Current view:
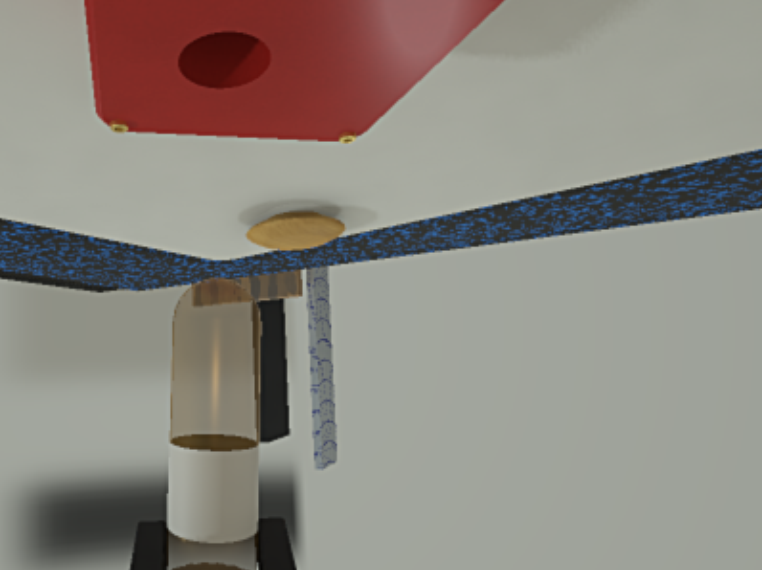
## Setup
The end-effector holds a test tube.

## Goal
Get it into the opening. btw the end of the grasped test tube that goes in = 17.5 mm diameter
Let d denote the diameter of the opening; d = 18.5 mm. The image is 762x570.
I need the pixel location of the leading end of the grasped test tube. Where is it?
(217,279)
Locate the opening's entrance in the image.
(224,62)
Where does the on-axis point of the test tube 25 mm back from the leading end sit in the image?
(214,405)
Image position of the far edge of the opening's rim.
(224,88)
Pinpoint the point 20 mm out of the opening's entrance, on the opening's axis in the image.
(227,160)
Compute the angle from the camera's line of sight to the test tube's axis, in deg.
82
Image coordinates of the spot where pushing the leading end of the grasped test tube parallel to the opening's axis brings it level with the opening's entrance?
(211,73)
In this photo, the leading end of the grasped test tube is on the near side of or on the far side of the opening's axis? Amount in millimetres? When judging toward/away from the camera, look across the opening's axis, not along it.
3.2 mm to the far side
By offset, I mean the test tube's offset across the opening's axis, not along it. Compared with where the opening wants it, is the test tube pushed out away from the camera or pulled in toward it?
Pushed out
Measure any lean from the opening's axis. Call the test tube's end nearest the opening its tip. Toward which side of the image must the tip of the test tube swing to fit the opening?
Left
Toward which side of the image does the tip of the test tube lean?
Right
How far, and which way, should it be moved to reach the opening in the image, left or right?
2.7 mm right
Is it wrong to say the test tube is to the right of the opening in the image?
Yes
